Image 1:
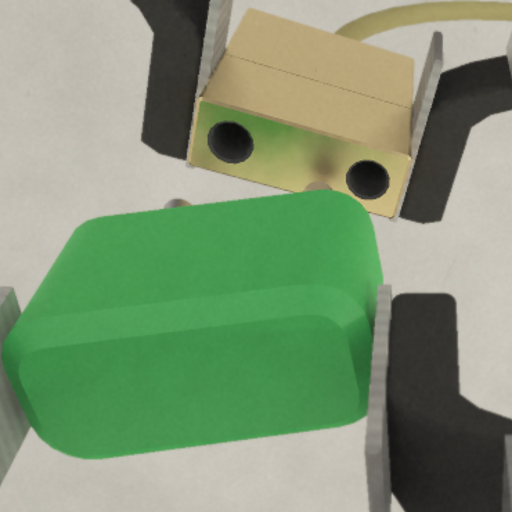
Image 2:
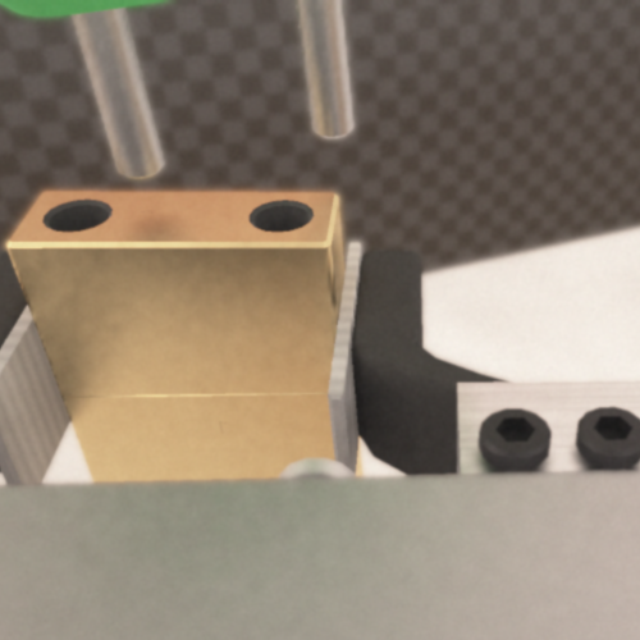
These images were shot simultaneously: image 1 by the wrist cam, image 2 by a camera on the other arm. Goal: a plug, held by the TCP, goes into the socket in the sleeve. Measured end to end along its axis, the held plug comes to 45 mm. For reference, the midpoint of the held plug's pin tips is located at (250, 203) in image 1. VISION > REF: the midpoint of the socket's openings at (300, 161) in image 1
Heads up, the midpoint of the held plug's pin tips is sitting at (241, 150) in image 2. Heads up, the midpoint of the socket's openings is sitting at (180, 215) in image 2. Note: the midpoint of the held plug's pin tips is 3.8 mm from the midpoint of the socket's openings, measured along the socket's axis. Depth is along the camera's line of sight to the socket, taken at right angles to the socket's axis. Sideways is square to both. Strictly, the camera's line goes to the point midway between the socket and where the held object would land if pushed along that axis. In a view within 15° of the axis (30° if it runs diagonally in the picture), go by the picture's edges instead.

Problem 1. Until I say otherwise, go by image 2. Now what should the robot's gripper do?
Roll the plug 24 deg clockwise, as seen from its tail end. Shift the plug 6.7 mm left and 4.6 mm toward the camera. Then push it straight in.

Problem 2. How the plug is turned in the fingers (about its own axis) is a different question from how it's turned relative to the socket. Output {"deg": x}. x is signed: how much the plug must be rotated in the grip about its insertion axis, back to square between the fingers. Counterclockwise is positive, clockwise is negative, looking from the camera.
{"deg": -7}

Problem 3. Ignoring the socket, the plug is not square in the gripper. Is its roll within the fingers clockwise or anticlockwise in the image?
Anticlockwise
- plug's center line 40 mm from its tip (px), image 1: (202, 362)
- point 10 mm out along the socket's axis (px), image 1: (292, 192)
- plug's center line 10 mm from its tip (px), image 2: (223, 51)
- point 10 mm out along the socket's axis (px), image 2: (159, 117)
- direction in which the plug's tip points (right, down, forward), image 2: [-0.03, 0.76, 0.65]
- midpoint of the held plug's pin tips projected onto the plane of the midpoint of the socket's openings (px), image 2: (247, 184)
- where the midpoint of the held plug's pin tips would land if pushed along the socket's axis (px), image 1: (254, 191)

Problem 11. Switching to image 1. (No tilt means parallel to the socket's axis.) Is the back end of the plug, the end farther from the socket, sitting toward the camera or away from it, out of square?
Toward the camera

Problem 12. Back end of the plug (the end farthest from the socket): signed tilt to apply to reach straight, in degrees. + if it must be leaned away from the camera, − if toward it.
2°

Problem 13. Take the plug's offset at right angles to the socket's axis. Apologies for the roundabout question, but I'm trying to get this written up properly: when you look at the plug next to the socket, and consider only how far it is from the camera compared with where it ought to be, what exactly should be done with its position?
Move it closer to the camera

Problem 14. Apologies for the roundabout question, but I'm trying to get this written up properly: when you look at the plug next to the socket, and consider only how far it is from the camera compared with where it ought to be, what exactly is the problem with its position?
It's too far from the camera
